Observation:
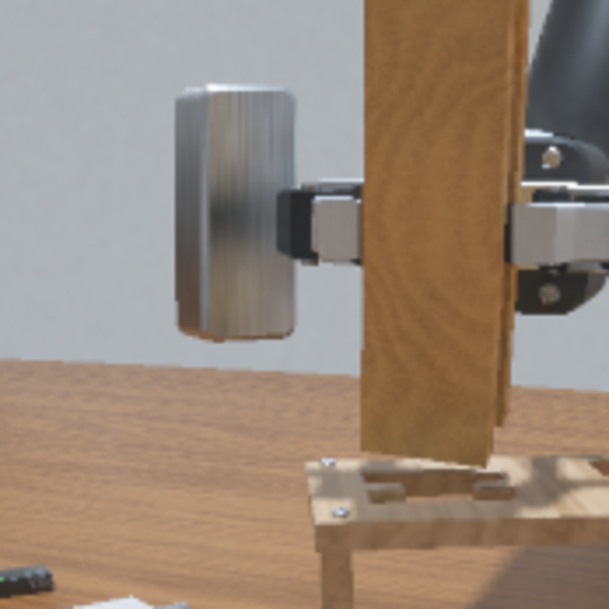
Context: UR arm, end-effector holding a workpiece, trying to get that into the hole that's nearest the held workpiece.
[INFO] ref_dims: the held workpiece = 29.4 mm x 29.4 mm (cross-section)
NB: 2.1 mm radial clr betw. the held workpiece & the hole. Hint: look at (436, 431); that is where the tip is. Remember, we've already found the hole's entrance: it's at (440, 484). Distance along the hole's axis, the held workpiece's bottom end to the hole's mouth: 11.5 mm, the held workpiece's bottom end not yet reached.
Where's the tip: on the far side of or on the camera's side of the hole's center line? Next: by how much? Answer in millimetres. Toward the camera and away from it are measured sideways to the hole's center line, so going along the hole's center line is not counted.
Hard to tell from this view: somewhere between 3 mm to the far side and 20 mm to the far side. A closer look or another angle would help.
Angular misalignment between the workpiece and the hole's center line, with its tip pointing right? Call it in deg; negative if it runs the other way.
-2
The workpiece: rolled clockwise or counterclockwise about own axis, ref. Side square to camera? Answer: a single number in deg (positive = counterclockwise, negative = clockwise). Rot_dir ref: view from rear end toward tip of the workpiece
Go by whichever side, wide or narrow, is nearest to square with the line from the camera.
-11
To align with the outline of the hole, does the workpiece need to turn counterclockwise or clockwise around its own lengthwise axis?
counterclockwise
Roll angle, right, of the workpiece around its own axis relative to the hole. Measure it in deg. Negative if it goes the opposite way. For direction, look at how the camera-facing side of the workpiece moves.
-19
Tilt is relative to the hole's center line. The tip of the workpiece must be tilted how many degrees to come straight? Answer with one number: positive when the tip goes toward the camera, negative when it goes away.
+17°
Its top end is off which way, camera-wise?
Toward the camera.
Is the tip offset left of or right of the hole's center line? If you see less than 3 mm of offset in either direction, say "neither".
neither
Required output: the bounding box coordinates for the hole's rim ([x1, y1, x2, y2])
[365, 469, 519, 501]
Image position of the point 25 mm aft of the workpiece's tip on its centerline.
(440, 334)
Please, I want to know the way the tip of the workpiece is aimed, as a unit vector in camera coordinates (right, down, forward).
[0.00, 0.85, 0.52]
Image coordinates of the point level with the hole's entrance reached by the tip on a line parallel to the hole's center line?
(436, 479)
